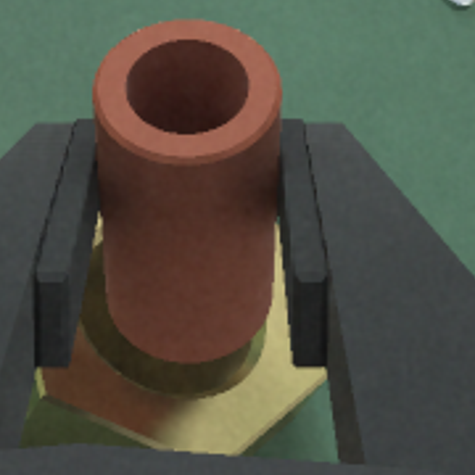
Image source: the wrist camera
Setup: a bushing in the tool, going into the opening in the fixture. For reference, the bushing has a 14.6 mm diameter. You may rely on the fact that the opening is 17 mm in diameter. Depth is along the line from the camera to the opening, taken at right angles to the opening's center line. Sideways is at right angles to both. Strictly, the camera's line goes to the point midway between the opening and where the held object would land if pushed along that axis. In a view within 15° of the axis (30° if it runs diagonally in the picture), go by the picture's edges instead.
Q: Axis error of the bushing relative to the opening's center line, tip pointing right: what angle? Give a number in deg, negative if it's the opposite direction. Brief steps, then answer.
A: Tip at (190, 289)
20 mm back along its center line: (188, 146)
If it were straight, that would be at (282, 158)
The difference has a component of 83.4 px left
At about 12.5 px/mm, that's 83.4 / 12.5 = 6.7 mm
Its rear end leans asin(6.7 / 20) = 20° that way, so its tip points right
Answer: 20

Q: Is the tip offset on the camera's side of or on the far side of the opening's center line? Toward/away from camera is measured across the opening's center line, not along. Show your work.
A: Tip at (190, 289), opening at (169, 302)
Gap along the axis ≈ 4.1 mm
Pushed straight in, it lands at (172, 313)
Its miss has a component of 7.0 px towards the camera
Scale that way ≈ 9.0 px/mm
Offset = 7.0 / 9.0 = 0.8 mm
Answer: Camera's side

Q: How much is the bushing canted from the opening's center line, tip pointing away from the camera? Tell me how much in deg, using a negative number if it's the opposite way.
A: 11

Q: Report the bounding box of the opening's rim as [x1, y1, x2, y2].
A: [80, 222, 256, 389]

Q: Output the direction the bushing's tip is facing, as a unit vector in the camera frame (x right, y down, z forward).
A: [-0.02, 0.72, 0.69]

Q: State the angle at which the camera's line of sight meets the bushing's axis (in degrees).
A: 34°

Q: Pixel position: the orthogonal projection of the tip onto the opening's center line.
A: (186, 278)
